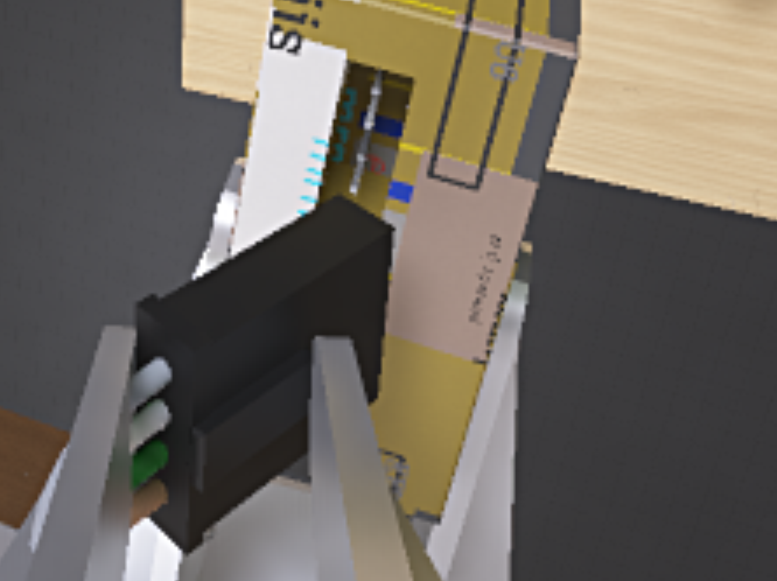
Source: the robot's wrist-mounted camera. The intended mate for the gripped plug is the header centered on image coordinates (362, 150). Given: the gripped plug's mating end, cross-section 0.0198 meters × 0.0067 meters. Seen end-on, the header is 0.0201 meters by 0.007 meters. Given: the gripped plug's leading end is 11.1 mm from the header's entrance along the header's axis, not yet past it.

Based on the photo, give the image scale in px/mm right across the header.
10.0
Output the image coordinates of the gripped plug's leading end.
[360, 295]
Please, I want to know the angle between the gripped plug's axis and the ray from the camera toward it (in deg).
51°
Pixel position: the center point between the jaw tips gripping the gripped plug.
[225, 388]
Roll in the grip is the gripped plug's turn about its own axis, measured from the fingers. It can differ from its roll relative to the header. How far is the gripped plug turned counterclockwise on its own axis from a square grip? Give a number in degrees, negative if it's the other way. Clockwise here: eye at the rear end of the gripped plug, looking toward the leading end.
-2
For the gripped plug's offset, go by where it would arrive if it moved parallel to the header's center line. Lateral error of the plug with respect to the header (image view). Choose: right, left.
Right
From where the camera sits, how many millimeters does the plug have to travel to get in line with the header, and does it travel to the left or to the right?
3 mm, to the left
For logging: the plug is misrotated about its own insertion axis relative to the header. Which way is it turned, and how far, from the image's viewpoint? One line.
counterclockwise 7 degrees
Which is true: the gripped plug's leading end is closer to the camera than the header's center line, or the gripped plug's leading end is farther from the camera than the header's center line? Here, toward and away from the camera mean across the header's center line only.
Farther
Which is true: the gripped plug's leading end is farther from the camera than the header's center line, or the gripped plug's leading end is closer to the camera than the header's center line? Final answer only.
Farther
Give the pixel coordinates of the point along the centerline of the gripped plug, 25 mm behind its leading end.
[168, 425]
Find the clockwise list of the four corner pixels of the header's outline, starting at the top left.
[345, 59], [415, 78], [377, 237], [312, 216]
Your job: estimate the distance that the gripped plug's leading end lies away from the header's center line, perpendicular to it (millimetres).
9 mm
